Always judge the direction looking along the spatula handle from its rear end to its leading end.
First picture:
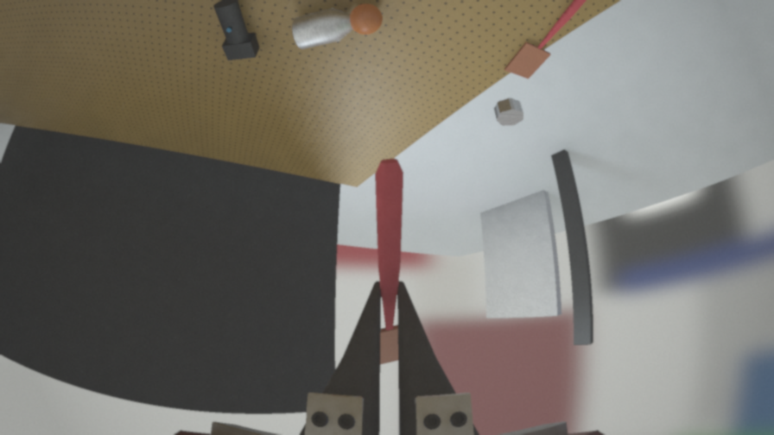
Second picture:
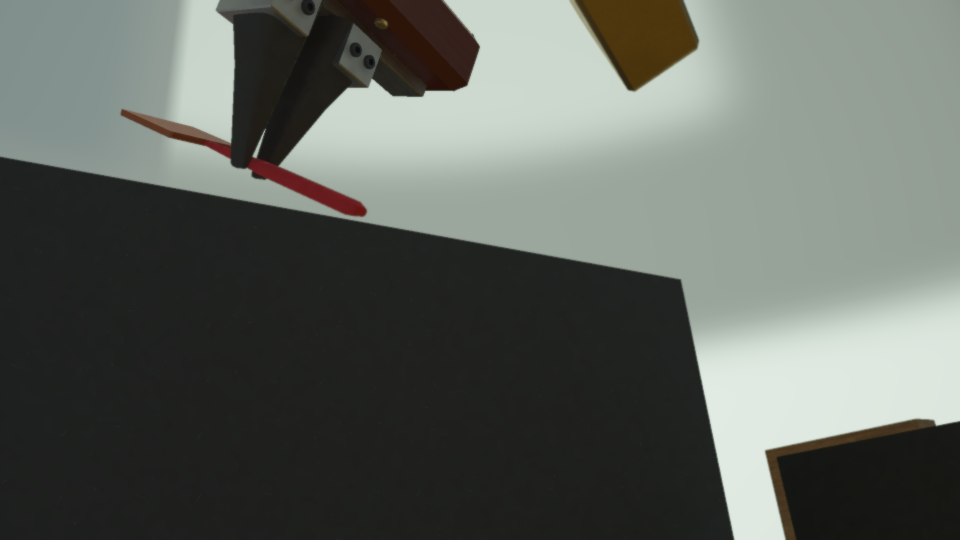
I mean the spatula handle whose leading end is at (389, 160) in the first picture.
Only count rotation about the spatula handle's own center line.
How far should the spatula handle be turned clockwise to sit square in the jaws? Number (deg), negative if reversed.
-15
